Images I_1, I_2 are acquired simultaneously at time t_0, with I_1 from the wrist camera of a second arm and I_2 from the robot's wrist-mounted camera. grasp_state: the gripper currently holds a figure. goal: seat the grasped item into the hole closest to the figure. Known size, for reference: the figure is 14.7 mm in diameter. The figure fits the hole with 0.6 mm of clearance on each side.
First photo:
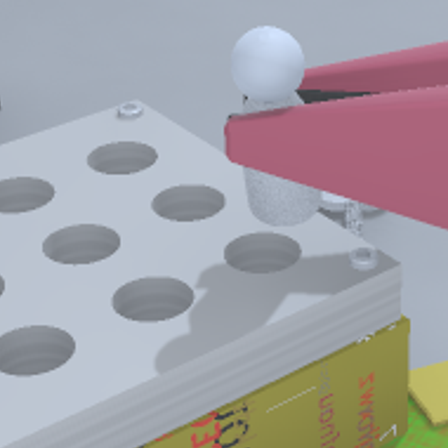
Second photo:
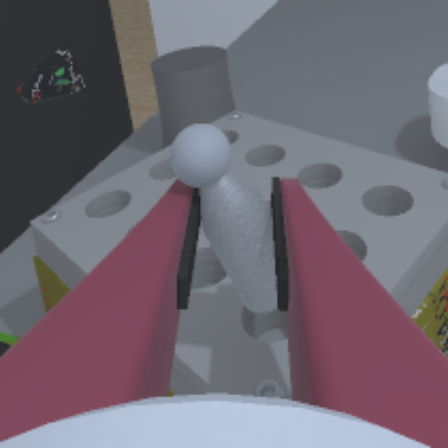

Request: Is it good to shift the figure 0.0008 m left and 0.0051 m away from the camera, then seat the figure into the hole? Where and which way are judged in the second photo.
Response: No. Swing the figure's tail end 18° right and 2° towards the camera, pivoting on its bottom. Then make that move, and guide it straight in.
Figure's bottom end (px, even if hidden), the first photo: (285, 200)
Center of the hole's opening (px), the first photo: (262, 252)
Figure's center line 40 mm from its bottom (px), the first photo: (265, 45)
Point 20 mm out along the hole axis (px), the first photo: (257, 164)
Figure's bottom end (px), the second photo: (272, 285)
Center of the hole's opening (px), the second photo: (273, 313)
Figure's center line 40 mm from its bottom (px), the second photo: (191, 137)
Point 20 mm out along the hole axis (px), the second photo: (262, 238)
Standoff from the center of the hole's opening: 0.0117 m
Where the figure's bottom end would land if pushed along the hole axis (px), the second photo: (279, 330)
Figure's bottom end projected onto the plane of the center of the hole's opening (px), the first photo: (287, 250)
